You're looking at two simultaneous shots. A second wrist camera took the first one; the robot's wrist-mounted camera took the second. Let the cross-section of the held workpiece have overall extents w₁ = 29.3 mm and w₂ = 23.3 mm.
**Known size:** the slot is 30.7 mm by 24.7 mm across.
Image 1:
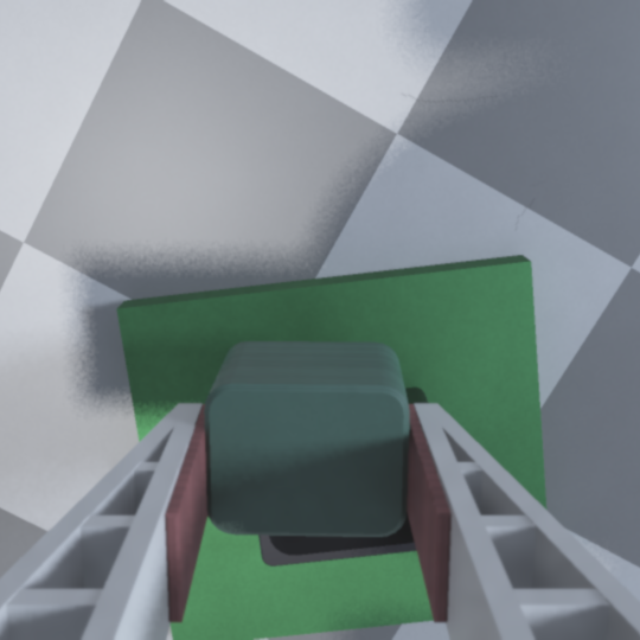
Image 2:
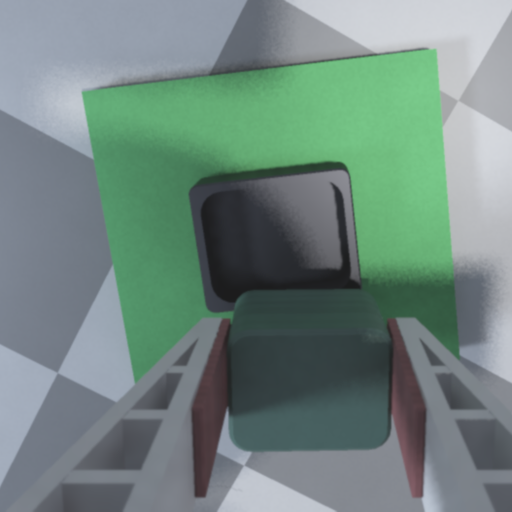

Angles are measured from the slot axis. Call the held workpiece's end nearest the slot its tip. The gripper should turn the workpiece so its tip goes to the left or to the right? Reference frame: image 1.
So the tip goes to the left.

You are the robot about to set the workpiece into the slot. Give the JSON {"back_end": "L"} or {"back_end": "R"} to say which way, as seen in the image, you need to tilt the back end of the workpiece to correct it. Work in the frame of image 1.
{"back_end": "R"}

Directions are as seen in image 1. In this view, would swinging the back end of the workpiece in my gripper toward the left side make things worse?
Yes

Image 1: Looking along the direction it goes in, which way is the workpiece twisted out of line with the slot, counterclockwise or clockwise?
It's twisted 7° clockwise out of line.

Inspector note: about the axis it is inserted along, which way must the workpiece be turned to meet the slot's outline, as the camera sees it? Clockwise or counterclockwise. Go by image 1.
counterclockwise

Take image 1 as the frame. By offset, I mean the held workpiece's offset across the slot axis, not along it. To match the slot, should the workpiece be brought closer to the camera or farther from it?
Farther

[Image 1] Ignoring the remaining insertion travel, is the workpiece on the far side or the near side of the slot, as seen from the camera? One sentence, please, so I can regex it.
It is on the near side.

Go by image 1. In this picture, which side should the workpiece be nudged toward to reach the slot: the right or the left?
It should be nudged toward the right.

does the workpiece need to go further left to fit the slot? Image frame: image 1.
no

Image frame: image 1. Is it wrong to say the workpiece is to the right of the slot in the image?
Yes
